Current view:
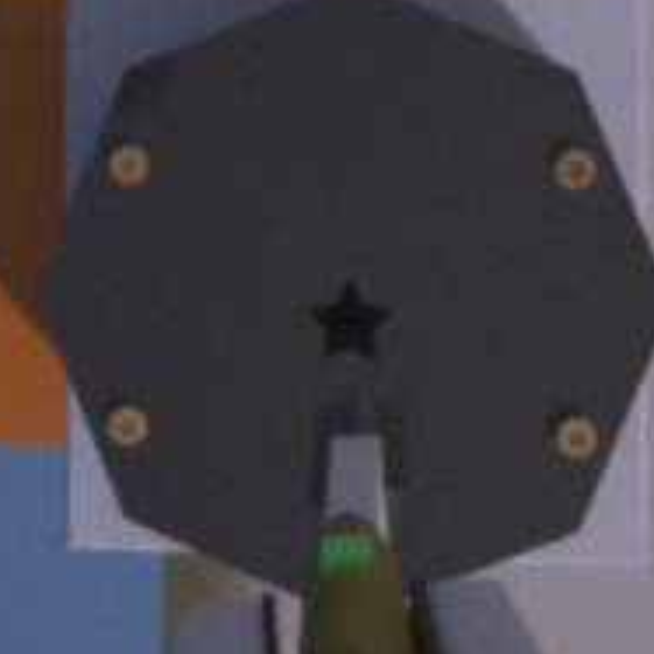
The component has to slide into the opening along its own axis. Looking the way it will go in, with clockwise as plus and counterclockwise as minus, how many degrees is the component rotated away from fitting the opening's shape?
-4°

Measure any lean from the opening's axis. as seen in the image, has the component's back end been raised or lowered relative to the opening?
it's been lowered.

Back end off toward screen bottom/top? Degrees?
Toward screen bottom, 7°

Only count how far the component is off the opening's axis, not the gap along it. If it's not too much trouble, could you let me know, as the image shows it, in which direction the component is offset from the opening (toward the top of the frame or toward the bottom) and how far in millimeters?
Toward the bottom of the frame, 1.8 mm

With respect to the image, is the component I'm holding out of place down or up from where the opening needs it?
down

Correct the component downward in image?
No

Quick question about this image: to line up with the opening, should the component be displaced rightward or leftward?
It should be displaced leftward.

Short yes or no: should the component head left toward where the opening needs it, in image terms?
Yes

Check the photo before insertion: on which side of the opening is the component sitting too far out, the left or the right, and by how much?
The right, 1.5 mm
